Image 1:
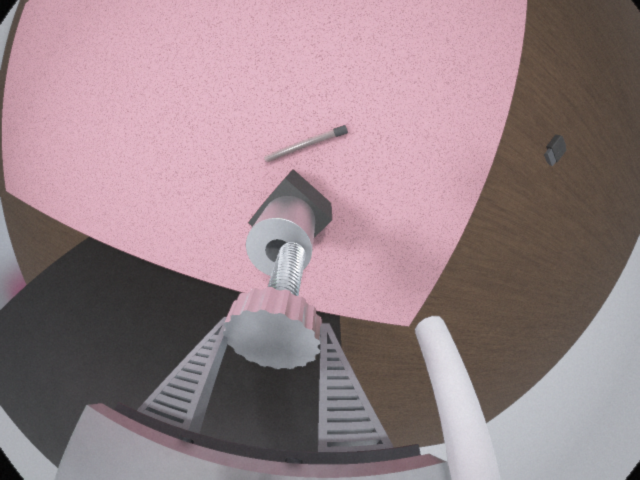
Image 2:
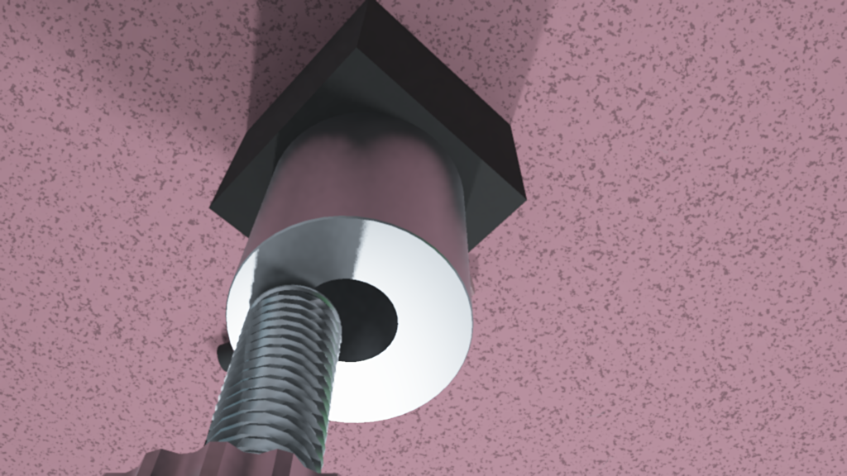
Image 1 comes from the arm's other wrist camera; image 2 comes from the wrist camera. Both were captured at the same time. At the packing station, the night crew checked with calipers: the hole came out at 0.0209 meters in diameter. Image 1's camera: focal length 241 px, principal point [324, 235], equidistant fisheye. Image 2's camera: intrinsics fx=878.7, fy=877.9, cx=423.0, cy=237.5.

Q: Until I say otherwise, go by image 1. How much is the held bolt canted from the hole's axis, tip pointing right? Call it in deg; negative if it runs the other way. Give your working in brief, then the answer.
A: Tip at [292, 253]
50 mm back along its center line: [280, 299]
If it were straight, that would be at [282, 296]
The difference has a component of 0.2 px left
At about 1.75 px/mm, that's 0.2 / 1.75 = 0.1 mm
Its back end leans asin(0.1 / 50) = 0° that way
So: 0
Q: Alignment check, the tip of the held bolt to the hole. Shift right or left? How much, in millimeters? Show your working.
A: Tip at [292, 253], hole at [278, 251]
Gap along the axis ≈ 1.6 mm
Pushed straight in, it lands at [292, 252]
Its miss has a component of 13.8 px right
Scale that way ≈ 1.33 px/mm
Offset = 13.8 / 1.33 = 10.4 mm
So: 10.4 mm left
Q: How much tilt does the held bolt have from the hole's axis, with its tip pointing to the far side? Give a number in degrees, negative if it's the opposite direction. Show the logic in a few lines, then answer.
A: If it were straight, the held bolt would be seen about 31° from end-on
It's seen about 33° from end-on
Its back end leans 33 - 31 = 2° to the far side, so its tip points to the near side
So: -2
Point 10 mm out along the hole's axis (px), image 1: [276, 258]
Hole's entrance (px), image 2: [347, 321]
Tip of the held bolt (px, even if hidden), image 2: [294, 324]
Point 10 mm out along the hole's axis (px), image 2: [343, 350]
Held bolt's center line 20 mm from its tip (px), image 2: [281, 381]
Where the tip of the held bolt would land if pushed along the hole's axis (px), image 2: [295, 320]
